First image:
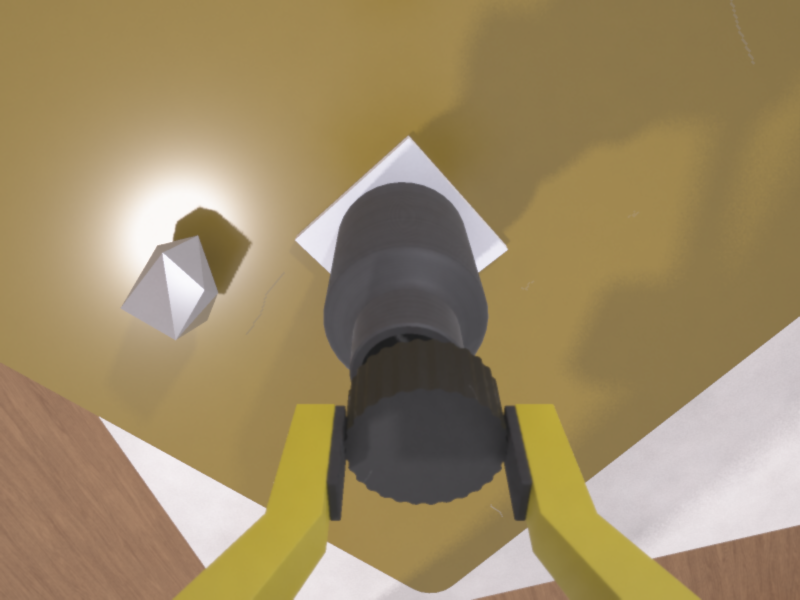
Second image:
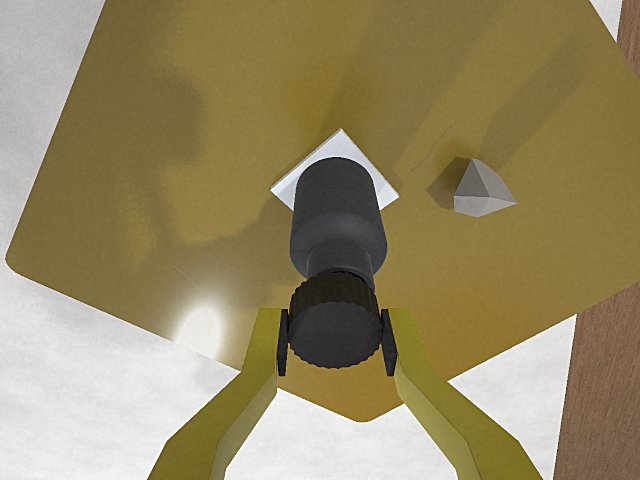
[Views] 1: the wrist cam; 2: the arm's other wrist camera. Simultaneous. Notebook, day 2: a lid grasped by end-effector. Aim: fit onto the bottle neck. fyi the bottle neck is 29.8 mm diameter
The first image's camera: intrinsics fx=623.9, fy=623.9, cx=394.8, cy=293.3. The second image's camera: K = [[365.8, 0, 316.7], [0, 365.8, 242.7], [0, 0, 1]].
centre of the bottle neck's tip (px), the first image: (408, 375)
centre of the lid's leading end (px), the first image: (423, 398)
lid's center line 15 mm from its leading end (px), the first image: (425, 445)
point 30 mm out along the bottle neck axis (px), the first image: (412, 458)
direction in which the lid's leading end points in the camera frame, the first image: [0.00, -0.54, 0.84]
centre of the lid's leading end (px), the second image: (333, 306)
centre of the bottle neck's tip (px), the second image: (340, 292)
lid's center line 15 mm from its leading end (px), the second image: (334, 334)
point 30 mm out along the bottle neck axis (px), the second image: (343, 351)
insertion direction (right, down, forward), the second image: [0.01, -0.62, 0.79]
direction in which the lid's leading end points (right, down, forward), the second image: [0.00, -0.54, 0.84]
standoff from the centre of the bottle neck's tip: 9.0 mm
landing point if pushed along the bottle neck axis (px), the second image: (332, 291)
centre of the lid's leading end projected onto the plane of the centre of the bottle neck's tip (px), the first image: (421, 376)
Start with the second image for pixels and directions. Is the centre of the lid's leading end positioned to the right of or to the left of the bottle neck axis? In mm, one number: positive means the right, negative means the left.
-3.2
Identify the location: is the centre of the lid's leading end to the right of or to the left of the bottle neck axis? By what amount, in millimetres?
left, 3.2 mm
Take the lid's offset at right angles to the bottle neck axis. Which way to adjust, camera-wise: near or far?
Far.
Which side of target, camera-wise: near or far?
Near.
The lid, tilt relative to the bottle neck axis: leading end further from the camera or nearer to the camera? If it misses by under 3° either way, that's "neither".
further
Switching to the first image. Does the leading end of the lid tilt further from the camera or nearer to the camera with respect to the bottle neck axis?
nearer
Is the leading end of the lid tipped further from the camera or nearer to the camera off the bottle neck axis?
nearer
